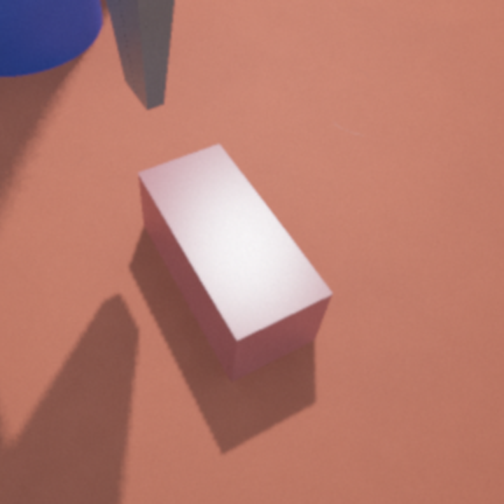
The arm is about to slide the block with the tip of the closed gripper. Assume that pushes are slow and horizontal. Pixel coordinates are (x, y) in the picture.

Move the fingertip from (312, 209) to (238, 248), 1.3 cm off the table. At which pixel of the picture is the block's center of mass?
(224, 254)

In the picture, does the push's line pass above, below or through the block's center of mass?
Through it

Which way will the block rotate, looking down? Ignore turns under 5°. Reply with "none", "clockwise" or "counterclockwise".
none
